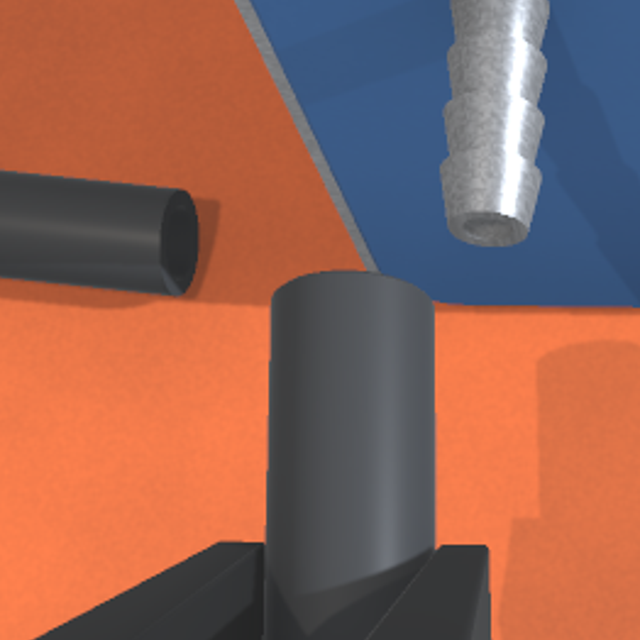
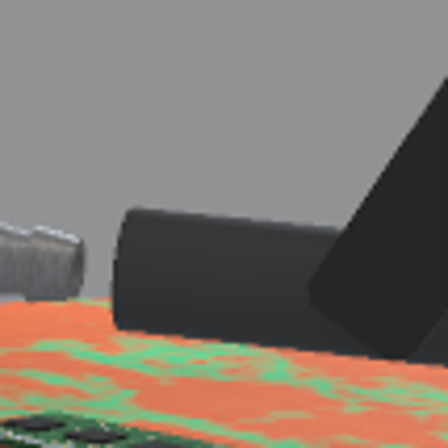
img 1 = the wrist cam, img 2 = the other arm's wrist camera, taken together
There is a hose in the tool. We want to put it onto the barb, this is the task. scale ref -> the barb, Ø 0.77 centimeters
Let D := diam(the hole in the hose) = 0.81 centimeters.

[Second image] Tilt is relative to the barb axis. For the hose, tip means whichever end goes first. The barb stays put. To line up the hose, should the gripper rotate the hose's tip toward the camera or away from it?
Rotate the tip 4° away from the camera.
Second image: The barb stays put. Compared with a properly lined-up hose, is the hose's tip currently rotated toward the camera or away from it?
The tip is rotated 4° toward the camera.
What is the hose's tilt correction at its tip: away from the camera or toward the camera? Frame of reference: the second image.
The tip needs 4° away from the camera.
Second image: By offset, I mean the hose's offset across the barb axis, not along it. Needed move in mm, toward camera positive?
-9.4 mm
